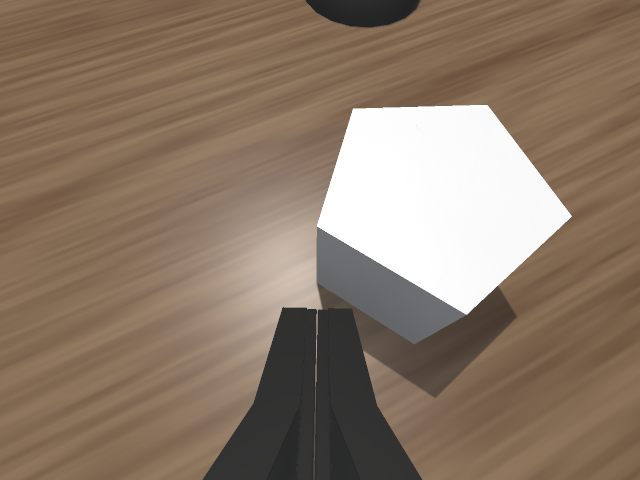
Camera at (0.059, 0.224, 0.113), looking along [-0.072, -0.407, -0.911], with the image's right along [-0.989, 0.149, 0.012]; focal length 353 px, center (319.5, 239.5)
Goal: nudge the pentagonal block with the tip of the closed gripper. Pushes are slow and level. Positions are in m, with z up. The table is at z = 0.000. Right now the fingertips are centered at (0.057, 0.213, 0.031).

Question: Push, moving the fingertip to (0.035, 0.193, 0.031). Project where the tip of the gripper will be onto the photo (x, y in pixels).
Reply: (390, 250)

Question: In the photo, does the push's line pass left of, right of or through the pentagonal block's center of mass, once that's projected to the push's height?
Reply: Through it

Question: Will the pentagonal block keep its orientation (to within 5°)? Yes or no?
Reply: Yes

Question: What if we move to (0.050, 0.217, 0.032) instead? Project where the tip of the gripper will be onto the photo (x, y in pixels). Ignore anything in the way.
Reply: (352, 357)

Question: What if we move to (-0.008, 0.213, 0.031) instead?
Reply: (590, 304)
